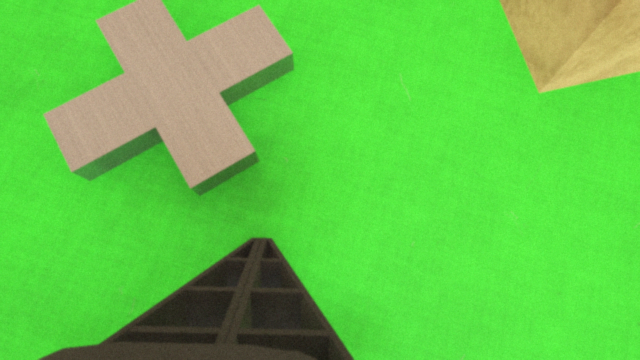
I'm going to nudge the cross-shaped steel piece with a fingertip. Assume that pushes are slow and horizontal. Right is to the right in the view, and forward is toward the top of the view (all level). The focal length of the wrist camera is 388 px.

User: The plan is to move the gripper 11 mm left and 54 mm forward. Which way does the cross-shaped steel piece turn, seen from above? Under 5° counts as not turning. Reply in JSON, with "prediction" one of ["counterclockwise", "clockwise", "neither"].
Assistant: {"prediction": "counterclockwise"}

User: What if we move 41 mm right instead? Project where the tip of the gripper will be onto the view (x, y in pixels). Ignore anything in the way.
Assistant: (368, 254)

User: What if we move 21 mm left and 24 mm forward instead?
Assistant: (211, 192)

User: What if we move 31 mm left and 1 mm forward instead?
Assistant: (180, 252)

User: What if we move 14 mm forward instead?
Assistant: (263, 217)
